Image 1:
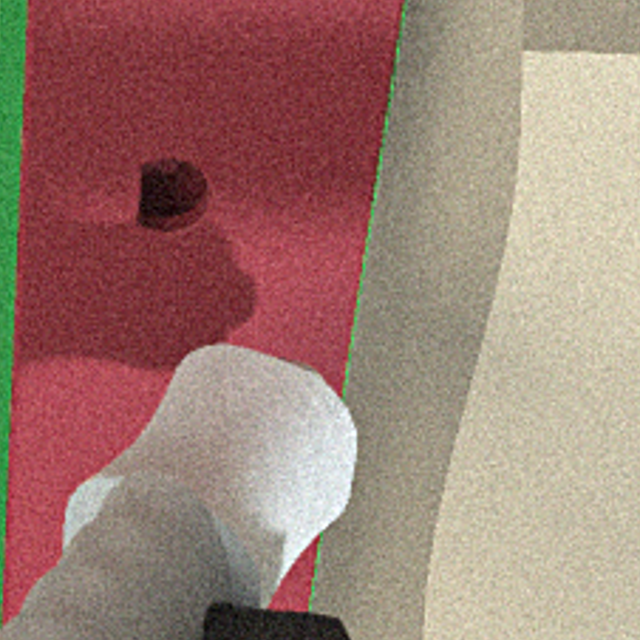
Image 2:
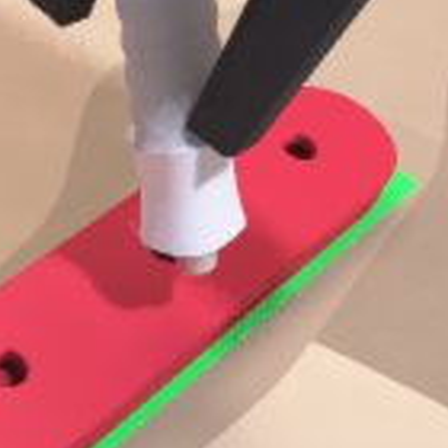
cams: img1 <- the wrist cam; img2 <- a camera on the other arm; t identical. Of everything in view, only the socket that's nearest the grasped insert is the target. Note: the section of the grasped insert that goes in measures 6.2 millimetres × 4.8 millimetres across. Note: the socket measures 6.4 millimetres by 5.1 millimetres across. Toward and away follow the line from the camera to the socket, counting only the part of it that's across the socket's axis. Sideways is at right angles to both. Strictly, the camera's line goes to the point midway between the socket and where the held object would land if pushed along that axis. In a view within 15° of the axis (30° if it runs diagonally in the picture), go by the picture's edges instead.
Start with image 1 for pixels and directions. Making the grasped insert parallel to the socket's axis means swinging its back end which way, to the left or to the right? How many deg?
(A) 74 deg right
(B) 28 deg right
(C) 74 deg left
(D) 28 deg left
B

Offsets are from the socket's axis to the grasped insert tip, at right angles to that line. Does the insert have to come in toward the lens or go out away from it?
in

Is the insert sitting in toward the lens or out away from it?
out
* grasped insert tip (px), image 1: (292, 392)
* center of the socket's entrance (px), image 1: (167, 197)
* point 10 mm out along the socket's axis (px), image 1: (176, 273)
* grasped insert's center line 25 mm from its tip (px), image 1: (139, 603)
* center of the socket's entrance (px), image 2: (167, 245)
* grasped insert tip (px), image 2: (196, 263)
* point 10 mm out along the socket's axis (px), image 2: (186, 204)
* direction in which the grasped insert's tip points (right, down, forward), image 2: [0.13, 0.82, 0.56]
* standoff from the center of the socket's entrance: 11.3 mm
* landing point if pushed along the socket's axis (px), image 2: (173, 309)
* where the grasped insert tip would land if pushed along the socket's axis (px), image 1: (274, 301)
